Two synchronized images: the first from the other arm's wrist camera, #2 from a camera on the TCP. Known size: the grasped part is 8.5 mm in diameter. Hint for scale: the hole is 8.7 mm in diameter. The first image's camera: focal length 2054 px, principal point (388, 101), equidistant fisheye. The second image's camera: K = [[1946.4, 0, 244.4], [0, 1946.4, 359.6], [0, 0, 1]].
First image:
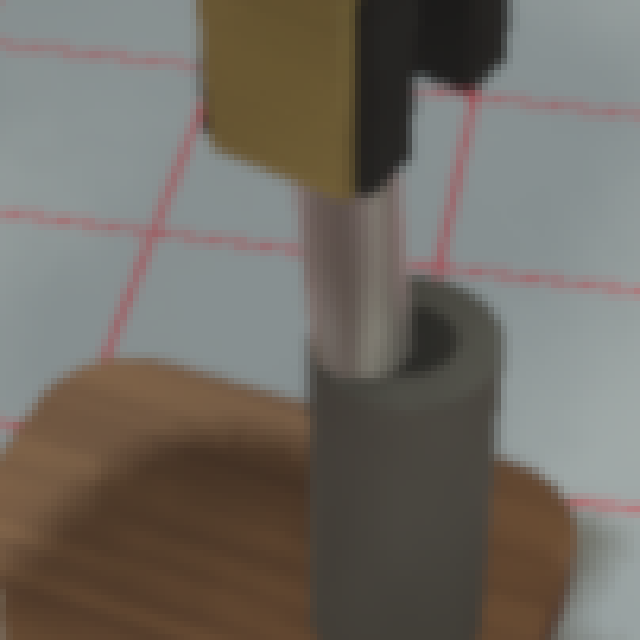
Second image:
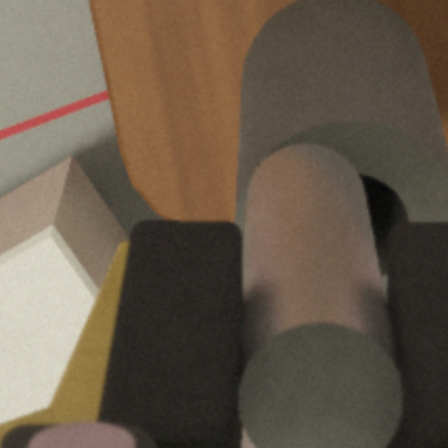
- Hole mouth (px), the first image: (406, 339)
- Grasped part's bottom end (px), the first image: (362, 345)
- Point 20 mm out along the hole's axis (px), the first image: (413, 148)
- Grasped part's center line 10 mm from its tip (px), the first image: (353, 249)
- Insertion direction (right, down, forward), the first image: [-0.02, 0.81, 0.59]
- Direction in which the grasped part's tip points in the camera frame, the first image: [0.07, 0.84, 0.54]
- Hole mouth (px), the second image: (349, 230)
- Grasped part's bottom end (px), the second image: (305, 201)
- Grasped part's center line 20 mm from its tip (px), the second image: (311, 283)
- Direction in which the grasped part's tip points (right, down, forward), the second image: [0.01, -0.33, 0.94]
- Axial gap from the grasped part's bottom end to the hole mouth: 1 mm
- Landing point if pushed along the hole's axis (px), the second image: (305, 199)
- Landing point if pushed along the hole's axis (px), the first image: (362, 350)

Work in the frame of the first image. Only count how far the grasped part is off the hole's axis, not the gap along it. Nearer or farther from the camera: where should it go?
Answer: farther

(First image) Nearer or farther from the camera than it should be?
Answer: nearer

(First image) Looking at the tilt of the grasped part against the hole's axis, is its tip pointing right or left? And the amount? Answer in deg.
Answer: 5 degrees right

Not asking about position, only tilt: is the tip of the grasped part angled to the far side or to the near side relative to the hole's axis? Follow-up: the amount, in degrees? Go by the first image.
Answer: 3 degrees to the near side

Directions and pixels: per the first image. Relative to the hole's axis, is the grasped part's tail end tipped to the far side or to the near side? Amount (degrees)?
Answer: 3 degrees to the far side
